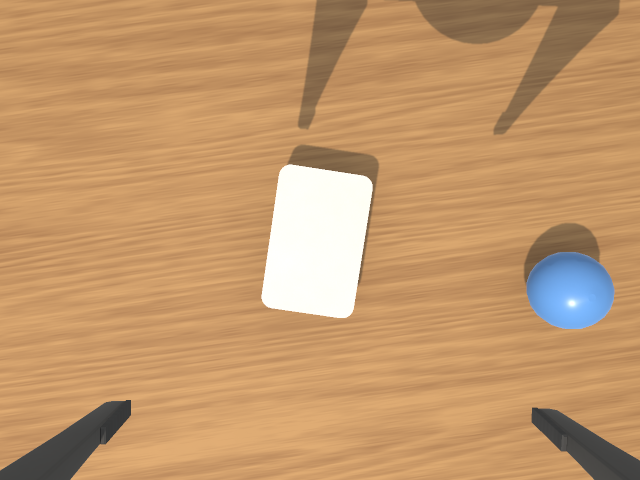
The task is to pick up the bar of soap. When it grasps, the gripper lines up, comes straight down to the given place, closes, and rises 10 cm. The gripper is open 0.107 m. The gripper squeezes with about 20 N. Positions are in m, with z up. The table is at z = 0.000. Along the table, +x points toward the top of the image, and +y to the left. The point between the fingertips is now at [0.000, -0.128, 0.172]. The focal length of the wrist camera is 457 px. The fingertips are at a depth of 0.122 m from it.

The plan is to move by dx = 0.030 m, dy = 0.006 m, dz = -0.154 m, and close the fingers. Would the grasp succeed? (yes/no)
yes

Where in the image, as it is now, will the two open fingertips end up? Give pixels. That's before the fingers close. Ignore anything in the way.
[222, 245] and [401, 249]

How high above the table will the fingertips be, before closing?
0.018 m

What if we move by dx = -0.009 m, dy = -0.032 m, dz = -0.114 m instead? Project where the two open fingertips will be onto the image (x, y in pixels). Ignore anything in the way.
[280, 326] and [486, 331]

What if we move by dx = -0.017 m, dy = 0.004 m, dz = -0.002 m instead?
[121, 465] and [510, 471]
